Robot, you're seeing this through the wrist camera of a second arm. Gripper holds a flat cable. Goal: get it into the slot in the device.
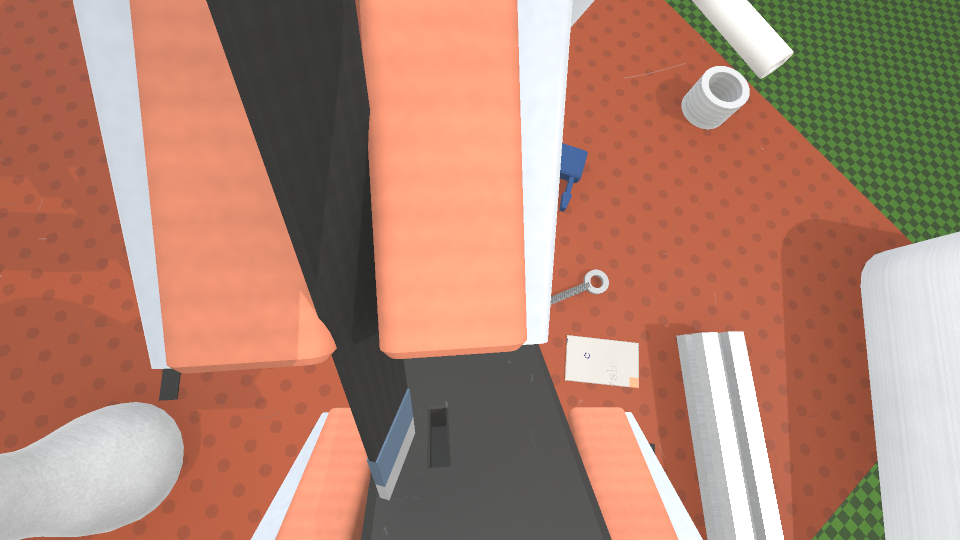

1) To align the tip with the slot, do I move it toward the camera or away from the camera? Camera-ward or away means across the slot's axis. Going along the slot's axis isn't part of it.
Away
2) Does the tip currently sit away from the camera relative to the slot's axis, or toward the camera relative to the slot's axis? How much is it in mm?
Toward, 5 mm
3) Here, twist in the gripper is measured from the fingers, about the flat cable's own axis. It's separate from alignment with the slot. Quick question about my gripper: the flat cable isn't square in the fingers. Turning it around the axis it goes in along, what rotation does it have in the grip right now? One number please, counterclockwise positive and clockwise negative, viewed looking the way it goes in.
-20°
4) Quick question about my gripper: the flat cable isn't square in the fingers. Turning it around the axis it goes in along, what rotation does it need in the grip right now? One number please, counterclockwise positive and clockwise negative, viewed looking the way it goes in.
20°
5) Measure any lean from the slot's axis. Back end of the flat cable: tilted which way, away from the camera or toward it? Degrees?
Toward the camera, 14°
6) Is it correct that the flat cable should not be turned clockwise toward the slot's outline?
Yes
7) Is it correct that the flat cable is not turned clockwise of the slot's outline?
No
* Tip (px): (398, 463)
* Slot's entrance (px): (438, 433)
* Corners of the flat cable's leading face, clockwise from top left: (407, 430), (415, 432), (389, 500), (380, 497)
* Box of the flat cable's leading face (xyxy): [380, 430, 415, 500]
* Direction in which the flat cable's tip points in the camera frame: [-0.06, 0.74, 0.67]
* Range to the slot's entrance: 5.3 cm
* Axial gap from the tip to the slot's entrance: 2 mm
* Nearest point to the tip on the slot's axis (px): (437, 421)
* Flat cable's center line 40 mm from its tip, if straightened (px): (334, 54)
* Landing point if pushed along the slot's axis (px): (400, 475)
